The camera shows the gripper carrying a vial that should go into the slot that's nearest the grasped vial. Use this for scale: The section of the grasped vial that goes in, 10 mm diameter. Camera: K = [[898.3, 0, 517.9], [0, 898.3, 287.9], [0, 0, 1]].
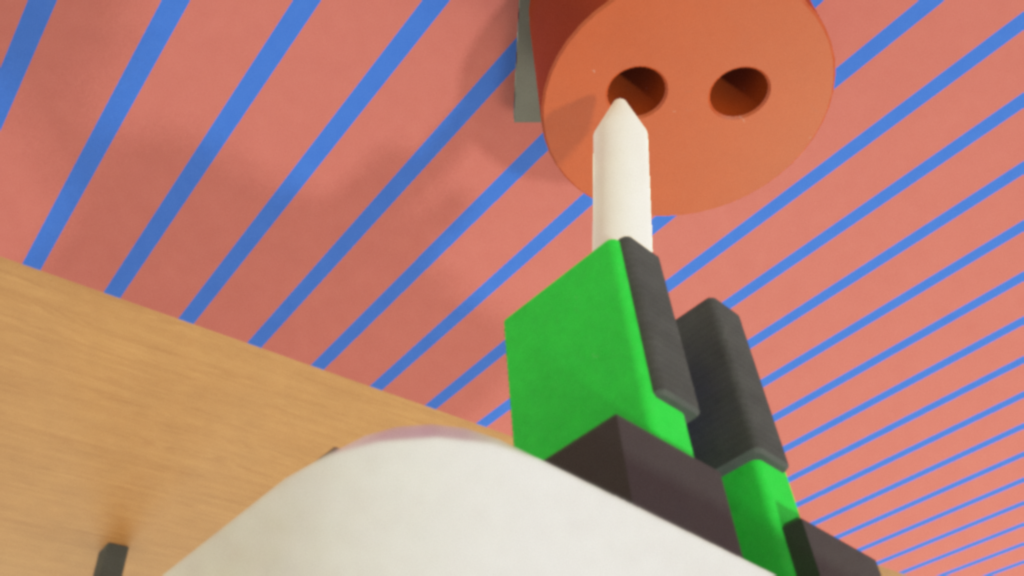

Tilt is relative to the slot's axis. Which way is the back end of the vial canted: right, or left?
It's canted left.
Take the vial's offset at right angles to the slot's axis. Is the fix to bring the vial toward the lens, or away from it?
Away from the lens, 6 mm.
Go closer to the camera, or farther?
Farther.
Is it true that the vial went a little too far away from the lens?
No
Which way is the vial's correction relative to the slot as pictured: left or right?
Right
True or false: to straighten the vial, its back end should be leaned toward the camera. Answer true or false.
true
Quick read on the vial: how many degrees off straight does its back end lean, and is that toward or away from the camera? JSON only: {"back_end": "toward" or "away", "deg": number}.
{"back_end": "away", "deg": 7}
